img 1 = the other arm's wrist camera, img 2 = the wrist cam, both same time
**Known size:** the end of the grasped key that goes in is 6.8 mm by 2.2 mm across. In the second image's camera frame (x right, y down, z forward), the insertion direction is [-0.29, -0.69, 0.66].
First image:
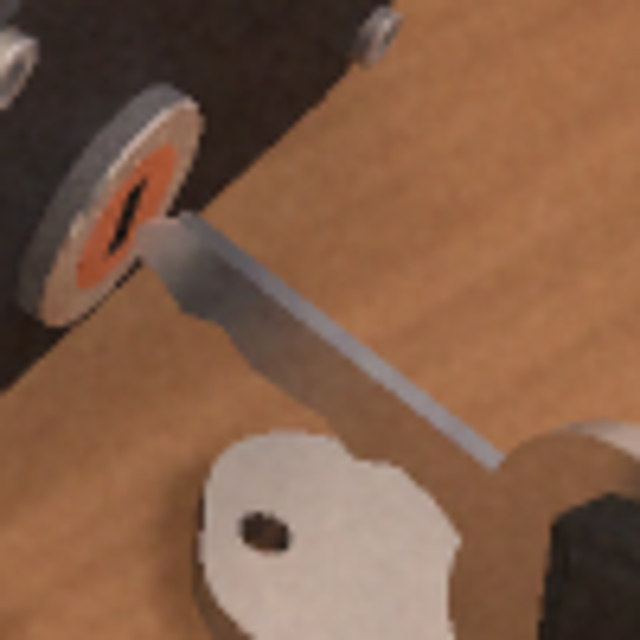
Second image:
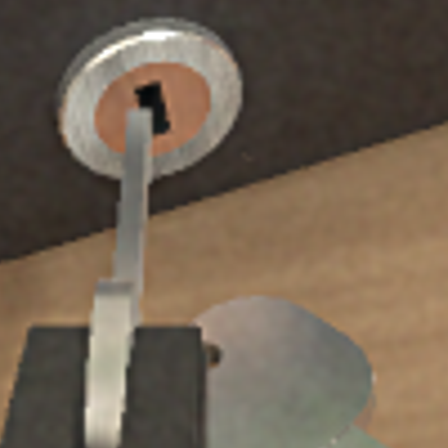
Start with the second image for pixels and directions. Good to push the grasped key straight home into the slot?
Not yet. Swing the grasped key's tail end 15.4 degrees right and 8.1 degrees to the far side, pivoting on its tip. Twist it 8.8 degrees counterclockwise, as seen from its tail end. Move the grasped key 1 mm right and 1 mm to the far side. Then guide it straight in.
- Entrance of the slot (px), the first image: [126, 217]
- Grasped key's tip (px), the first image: [144, 232]
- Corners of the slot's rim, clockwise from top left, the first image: [128, 191], [148, 173], [124, 243], [104, 261]
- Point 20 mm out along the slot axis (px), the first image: [362, 360]
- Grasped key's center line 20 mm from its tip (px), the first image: [343, 391]
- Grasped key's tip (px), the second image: [141, 119]
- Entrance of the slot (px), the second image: [153, 109]
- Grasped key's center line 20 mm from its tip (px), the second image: [131, 243]
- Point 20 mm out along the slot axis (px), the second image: [204, 235]
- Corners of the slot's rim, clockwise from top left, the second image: [133, 87], [159, 79], [171, 131], [146, 139]
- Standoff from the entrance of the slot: 2 mm
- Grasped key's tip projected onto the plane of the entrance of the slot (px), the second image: [136, 105]
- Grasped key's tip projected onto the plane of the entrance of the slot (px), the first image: [118, 216]
